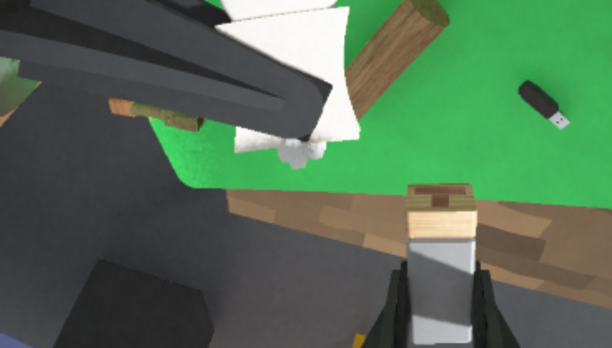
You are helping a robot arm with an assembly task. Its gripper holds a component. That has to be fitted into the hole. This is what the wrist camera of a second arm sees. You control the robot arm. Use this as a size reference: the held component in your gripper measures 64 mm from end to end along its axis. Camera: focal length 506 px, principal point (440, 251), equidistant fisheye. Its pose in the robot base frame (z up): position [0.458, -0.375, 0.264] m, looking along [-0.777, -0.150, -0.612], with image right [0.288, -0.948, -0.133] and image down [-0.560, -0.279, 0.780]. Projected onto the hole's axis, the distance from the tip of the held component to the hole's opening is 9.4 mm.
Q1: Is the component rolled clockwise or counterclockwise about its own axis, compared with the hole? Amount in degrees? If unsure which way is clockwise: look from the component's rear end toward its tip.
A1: Counterclockwise, 6°
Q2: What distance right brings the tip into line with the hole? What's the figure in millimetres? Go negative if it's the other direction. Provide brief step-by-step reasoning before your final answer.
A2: Tip at (301, 162), hole at (440, 196)
Gap along the axis ≈ 9.4 mm
Pushed straight in, it lands at (305, 199)
Its miss has a component of 135.1 px left
Scale that way ≈ 4.31 px/mm
Offset = 135.1 / 4.31 = 31.3 mm
Final answer: 31.3
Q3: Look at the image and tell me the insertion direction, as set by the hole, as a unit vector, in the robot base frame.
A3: [-0.88, -0.32, 0.36]
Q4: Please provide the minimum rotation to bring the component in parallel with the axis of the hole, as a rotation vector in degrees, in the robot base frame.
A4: [0, -2, -2]
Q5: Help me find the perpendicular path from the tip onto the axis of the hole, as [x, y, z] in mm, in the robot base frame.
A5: [9.0, -30.0, -4.7]
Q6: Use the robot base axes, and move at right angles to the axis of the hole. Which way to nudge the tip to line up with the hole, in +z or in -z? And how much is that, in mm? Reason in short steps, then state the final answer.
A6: Move right ≈ 31.4 mm, along [0.23, -0.94, -0.27]
Move away from the camera ≈ -4.2 mm, along [-0.42, 0.16, -0.89]
z: 31.4 × -0.27 + -4.2 × -0.89 = -4.7 mm
Final answer: -z, 4.7 mm
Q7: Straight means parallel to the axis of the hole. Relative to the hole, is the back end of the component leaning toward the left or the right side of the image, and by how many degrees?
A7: Toward the left side, 2 degrees
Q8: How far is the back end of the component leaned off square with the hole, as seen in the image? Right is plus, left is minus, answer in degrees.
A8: -2°
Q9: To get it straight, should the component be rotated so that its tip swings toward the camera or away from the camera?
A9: Away from the camera
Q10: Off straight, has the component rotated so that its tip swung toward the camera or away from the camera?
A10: Toward the camera
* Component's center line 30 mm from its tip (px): (284, 30)
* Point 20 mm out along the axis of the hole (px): (440, 112)
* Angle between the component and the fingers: 60°
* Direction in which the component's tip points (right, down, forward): [0.04, 0.88, 0.47]
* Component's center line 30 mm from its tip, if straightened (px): (288, 30)
